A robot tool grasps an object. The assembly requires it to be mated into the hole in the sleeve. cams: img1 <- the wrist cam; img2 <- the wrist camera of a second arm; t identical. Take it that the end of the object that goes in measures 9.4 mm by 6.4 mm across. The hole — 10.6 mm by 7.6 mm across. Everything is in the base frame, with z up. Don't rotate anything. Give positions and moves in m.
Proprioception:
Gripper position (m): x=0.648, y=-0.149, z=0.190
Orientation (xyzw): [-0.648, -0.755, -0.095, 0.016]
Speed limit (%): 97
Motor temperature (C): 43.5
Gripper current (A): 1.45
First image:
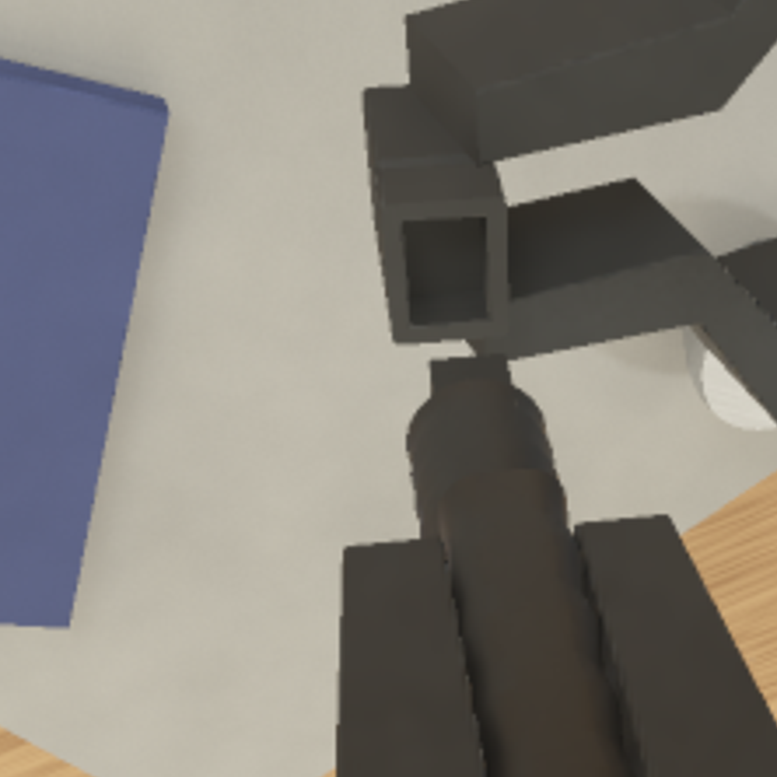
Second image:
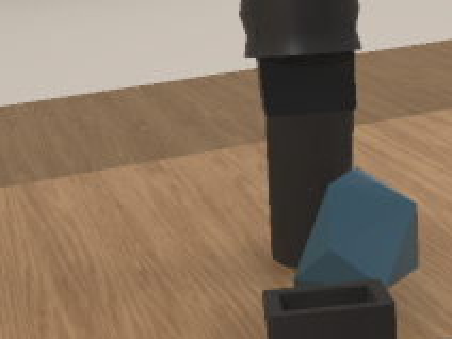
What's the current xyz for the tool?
x=0.648, y=-0.149, z=0.190

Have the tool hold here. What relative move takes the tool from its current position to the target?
x=0.000, y=0.000, z=0.000
